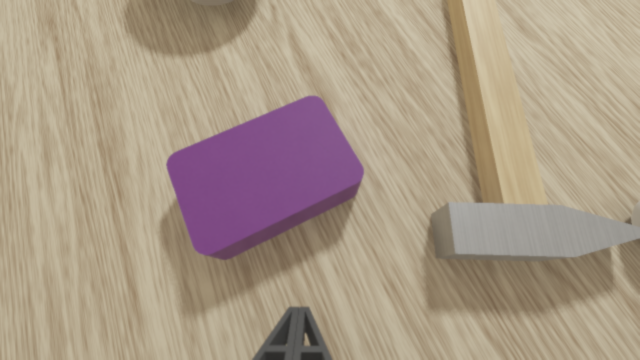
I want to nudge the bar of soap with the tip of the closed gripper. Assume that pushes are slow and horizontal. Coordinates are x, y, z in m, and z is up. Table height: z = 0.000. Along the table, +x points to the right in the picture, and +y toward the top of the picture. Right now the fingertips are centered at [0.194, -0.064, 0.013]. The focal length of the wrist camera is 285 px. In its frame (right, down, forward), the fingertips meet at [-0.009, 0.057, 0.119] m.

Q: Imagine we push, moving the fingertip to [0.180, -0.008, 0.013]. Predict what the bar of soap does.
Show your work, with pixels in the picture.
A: The push goes from [299, 316] to [273, 190].
In the picture, it goes mostly up.
The center of mass is at [268, 176].
The push's line passes through the center of mass.
Pushing up, through the center of mass, slides it with almost no turn.
Answer: It slides along with almost no turn.
